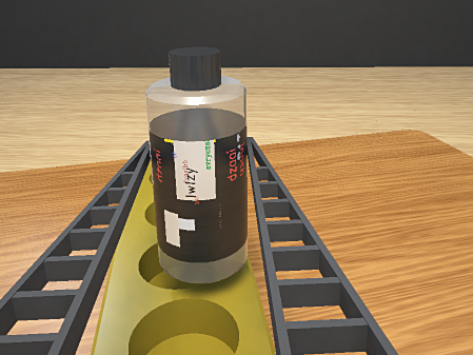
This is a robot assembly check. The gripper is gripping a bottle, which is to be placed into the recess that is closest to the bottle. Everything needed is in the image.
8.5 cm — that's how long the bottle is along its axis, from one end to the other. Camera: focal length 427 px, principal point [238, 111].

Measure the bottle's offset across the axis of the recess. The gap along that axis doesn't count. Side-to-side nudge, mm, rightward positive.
-9.1 mm
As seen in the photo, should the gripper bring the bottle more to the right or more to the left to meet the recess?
It should bring it more to the left.
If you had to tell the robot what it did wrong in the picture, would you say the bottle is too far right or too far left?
I'd say it's too far right.
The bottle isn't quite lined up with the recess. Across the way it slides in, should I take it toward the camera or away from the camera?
away
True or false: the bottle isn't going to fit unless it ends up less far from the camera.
False
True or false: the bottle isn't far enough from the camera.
True
